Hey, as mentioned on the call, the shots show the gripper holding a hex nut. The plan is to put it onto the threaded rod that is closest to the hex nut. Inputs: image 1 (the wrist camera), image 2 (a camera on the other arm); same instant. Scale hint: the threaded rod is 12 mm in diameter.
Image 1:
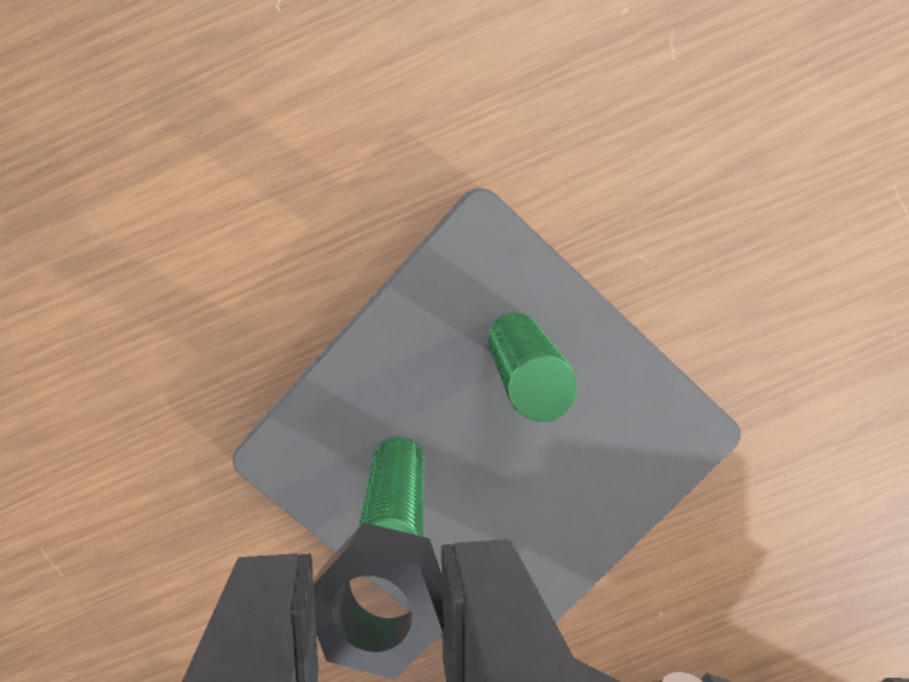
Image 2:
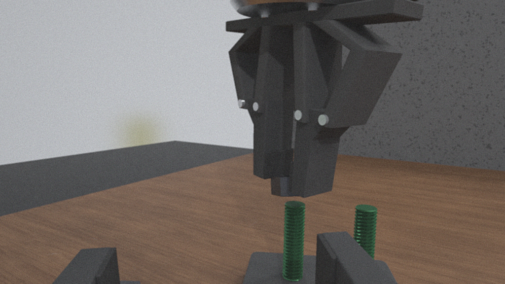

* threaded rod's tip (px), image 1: (388, 549)
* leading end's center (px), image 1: (386, 582)
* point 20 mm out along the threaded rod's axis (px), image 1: (380, 615)
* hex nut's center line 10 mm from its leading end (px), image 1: (372, 613)
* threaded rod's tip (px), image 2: (295, 203)
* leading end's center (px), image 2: (291, 194)
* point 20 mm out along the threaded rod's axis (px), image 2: (296, 168)
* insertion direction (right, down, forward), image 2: [-0.02, 0.99, 0.14]
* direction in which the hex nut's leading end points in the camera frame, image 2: [0.03, 1.00, -0.02]
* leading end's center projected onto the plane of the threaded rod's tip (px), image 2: (290, 204)
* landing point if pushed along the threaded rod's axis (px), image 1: (388, 565)

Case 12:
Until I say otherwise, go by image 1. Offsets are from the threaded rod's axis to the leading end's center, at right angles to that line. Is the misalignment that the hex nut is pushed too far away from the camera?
Yes

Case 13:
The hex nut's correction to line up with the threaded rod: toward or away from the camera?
Toward

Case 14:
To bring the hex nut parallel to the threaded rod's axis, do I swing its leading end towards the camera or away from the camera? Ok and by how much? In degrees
towards, 2 degrees

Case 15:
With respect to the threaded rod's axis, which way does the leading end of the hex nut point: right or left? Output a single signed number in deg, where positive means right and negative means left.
9

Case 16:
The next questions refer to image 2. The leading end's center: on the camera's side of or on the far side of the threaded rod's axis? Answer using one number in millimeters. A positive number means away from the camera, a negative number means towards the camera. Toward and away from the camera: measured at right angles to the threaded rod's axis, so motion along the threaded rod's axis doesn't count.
-1.9

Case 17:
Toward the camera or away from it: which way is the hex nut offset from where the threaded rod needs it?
Toward
